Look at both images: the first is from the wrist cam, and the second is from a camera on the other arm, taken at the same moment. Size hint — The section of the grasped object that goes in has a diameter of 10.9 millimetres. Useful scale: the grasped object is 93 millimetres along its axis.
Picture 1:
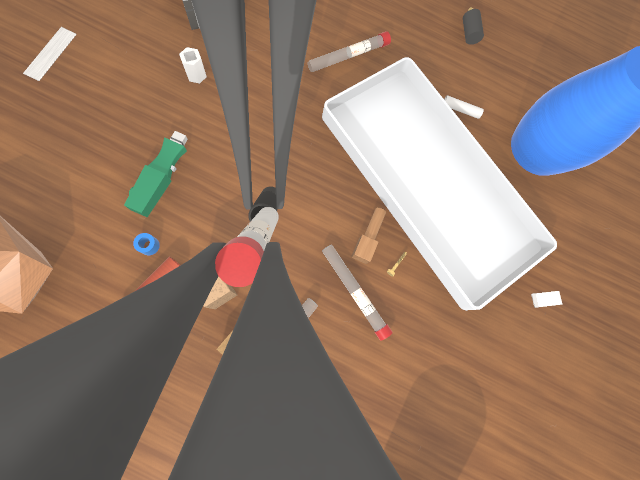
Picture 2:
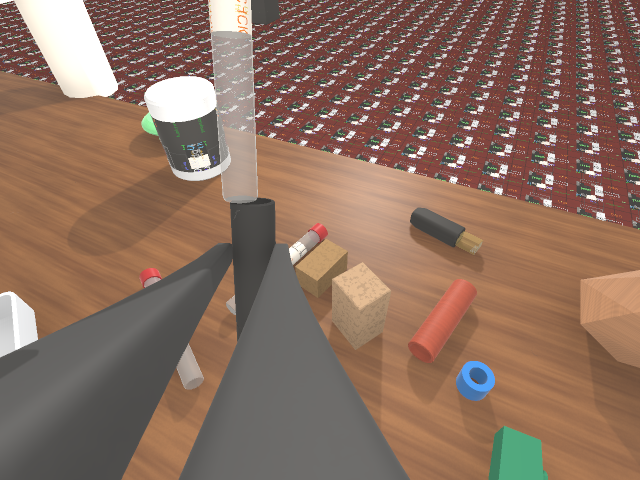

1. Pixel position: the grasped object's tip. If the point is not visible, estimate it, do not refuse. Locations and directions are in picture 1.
(268, 216)
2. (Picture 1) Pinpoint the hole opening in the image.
(261, 216)
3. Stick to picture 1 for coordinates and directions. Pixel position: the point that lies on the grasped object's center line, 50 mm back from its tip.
(257, 235)
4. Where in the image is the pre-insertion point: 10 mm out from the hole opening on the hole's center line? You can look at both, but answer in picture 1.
(259, 220)
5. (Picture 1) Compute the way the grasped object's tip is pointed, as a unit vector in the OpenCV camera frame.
[-0.05, -0.21, 0.98]
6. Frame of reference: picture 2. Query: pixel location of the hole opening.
(252, 201)
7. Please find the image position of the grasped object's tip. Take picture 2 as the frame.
(240, 199)
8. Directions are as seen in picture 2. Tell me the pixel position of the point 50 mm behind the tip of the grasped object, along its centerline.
(230, 17)
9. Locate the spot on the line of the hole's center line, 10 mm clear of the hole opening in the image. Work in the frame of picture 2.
(251, 169)
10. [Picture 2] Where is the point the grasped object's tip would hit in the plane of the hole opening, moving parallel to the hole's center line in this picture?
(240, 200)
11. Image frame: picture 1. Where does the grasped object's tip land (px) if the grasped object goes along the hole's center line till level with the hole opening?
(268, 216)
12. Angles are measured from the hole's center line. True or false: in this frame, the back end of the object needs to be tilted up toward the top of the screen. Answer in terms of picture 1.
False
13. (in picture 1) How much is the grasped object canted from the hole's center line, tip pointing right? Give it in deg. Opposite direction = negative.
0
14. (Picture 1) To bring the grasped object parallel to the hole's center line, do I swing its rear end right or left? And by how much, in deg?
0°
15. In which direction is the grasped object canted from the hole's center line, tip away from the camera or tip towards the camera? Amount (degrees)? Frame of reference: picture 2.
away, 4°
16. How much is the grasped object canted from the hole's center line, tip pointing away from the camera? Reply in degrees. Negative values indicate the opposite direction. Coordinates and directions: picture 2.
4
